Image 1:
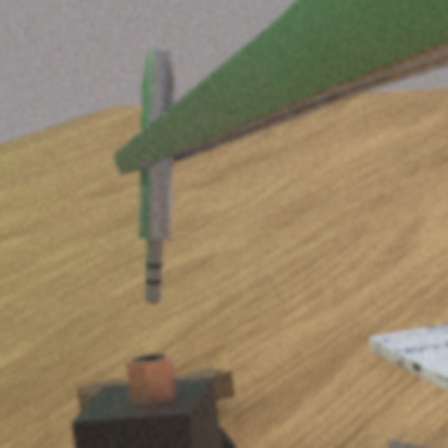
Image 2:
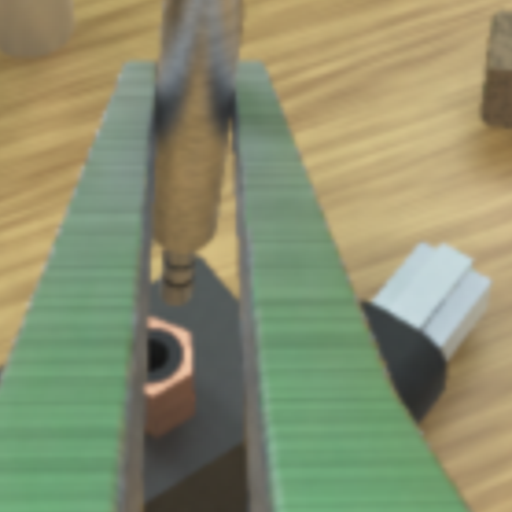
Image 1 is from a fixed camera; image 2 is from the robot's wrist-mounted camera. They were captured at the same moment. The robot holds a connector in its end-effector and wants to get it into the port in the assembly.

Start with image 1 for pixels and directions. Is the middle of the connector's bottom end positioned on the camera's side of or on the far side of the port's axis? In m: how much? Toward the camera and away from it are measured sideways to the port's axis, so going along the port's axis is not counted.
far side, 0.0024 m
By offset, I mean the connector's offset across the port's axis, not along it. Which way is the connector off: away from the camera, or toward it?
away
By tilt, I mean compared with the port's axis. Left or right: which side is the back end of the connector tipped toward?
Right
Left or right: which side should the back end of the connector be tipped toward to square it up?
Left
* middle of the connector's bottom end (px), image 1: (153, 302)
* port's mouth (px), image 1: (148, 358)
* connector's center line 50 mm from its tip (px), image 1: (159, 70)
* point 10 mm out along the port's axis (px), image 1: (143, 313)
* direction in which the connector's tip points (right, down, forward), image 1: [-0.06, 0.98, 0.18]
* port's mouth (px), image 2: (151, 355)
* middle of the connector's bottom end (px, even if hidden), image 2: (175, 293)
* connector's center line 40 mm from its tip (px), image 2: (198, 62)
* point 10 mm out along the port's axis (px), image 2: (145, 303)
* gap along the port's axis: 0.0116 m
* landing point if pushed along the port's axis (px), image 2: (181, 354)
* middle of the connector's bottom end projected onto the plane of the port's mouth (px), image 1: (159, 354)
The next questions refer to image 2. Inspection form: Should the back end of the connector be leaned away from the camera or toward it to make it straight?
The back end should be leaned 6.3° away from the camera.
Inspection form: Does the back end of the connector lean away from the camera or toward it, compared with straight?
The back end leans 6.3° toward the camera.
